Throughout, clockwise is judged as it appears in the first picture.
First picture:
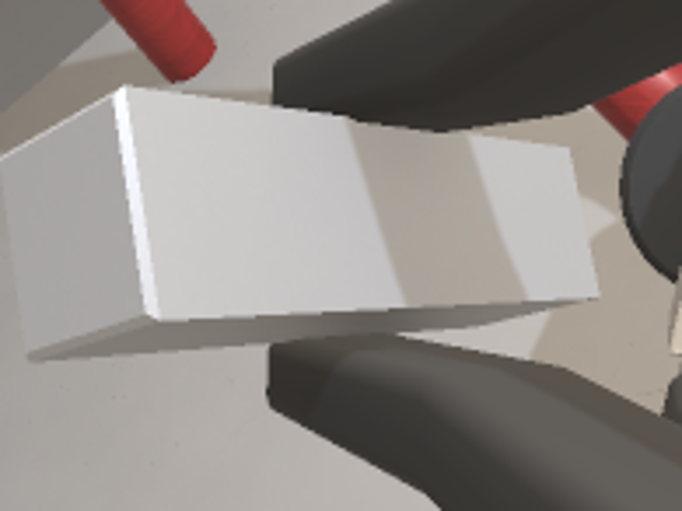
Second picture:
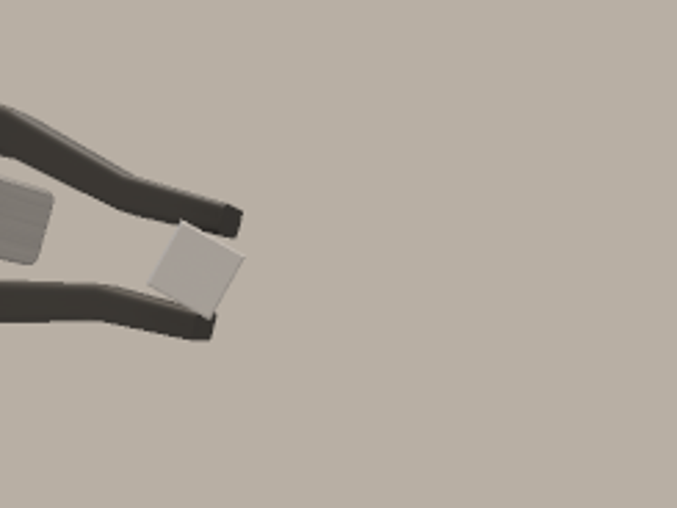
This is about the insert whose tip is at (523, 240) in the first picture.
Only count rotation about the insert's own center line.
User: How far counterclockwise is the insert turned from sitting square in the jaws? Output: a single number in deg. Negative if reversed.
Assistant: +15
